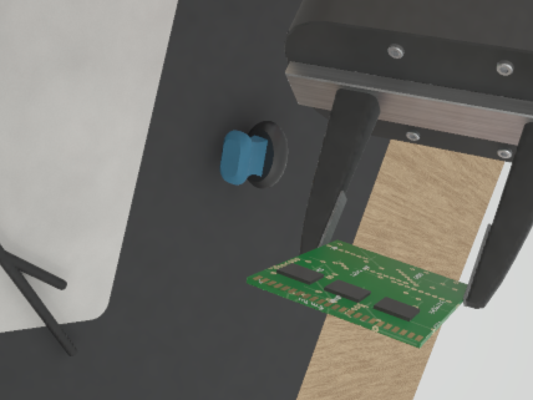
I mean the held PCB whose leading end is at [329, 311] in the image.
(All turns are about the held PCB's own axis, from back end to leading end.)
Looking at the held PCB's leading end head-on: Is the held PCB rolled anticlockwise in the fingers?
No
